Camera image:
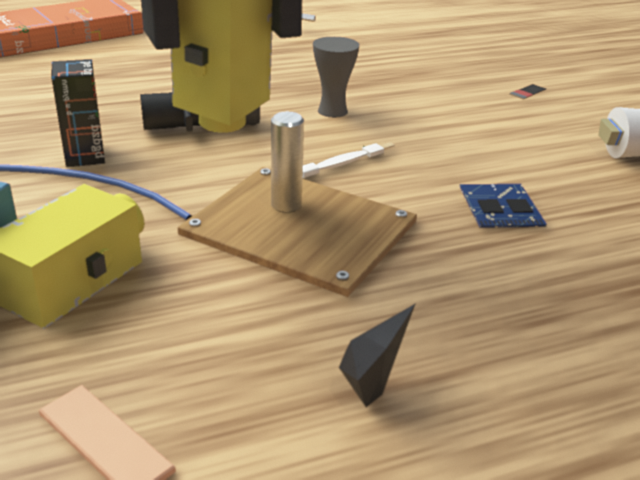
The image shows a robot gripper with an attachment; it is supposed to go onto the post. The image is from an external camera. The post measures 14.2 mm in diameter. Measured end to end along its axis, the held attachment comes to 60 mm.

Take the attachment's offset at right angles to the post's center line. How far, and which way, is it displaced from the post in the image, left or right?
27.3 mm left
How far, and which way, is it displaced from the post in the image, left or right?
27.3 mm left
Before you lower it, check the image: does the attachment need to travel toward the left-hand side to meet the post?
No
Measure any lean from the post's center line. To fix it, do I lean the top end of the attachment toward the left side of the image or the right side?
Left side
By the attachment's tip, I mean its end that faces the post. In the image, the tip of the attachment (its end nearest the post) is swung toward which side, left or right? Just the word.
left
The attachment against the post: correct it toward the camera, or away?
away
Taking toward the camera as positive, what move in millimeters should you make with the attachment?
-10.0 mm
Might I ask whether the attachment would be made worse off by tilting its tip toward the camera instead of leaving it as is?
No
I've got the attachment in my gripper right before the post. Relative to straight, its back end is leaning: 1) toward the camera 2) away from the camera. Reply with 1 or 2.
1
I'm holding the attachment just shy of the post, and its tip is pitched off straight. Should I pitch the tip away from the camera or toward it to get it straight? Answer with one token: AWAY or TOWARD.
TOWARD
